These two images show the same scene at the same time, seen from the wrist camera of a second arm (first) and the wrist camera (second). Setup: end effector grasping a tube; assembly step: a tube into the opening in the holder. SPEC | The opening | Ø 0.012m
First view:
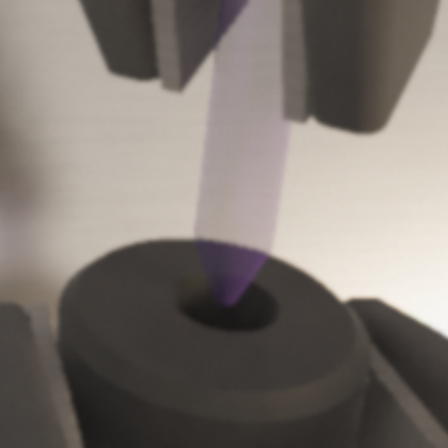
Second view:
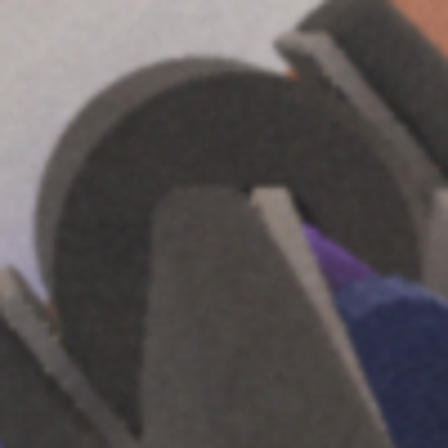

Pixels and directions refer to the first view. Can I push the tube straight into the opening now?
Yes. It's lined up and straight, so slide it straight in.
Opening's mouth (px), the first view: (225, 301)
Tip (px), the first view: (225, 299)
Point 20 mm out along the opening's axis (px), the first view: (247, 136)
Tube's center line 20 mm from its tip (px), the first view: (247, 135)
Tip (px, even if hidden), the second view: (260, 253)
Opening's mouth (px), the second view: (260, 254)
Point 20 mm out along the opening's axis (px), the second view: (319, 304)
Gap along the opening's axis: 0 mm
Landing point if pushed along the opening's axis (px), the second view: (260, 252)
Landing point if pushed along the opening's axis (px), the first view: (224, 300)

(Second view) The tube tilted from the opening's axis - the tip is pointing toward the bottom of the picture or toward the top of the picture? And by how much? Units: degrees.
0°
